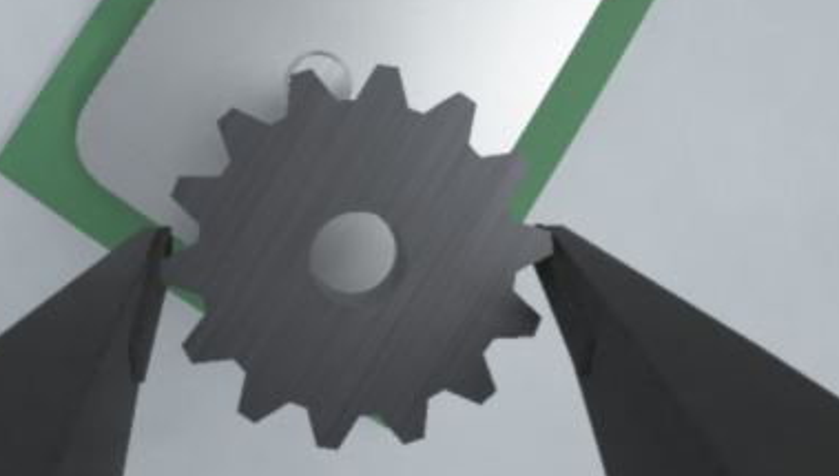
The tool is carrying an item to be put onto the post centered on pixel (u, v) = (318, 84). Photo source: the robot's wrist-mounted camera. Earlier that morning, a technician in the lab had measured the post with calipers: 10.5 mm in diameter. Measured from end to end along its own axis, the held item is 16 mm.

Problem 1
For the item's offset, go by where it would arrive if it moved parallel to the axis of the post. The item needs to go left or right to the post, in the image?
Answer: Left

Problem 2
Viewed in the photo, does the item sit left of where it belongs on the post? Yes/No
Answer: No

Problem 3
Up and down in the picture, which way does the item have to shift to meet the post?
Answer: Up

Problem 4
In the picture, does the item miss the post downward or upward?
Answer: It misses downward in the picture.

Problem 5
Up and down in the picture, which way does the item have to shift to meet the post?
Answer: Up
